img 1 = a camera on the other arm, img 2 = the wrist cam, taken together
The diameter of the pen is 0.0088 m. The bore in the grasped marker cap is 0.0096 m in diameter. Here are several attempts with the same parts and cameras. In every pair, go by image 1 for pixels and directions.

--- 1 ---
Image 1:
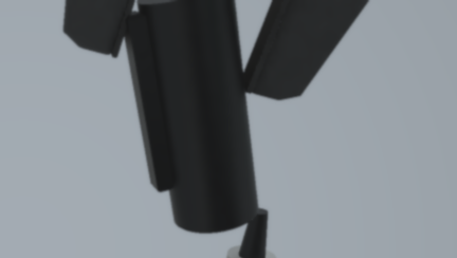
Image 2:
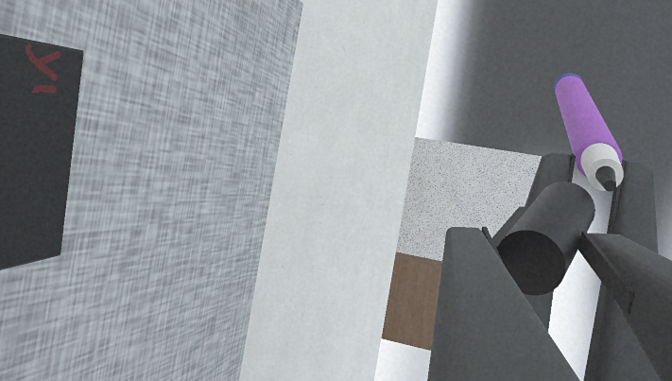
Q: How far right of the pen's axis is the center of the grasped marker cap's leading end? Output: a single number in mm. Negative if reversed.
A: -6.5
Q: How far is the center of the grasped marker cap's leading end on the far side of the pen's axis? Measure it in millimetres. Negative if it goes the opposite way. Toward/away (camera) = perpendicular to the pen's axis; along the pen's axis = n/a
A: -8.3
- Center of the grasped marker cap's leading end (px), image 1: [215, 215]
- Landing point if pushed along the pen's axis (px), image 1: [214, 225]

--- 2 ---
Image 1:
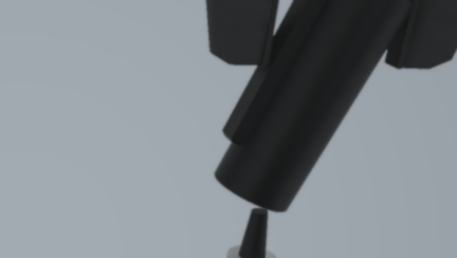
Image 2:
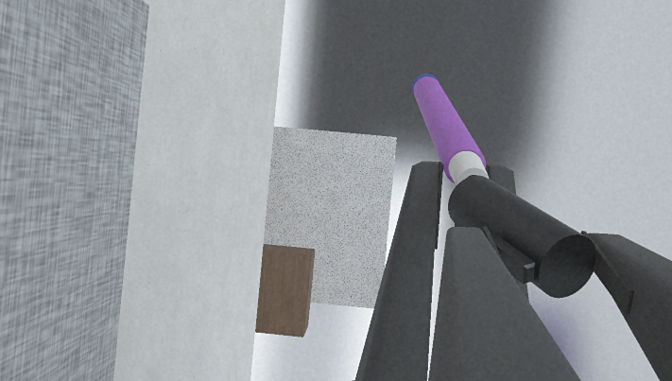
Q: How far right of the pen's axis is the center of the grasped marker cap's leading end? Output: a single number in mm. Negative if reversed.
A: -2.1
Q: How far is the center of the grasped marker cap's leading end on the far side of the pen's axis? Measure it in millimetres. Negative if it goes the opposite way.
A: -1.0
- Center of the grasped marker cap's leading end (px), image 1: [249, 192]
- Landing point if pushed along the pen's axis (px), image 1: [246, 211]
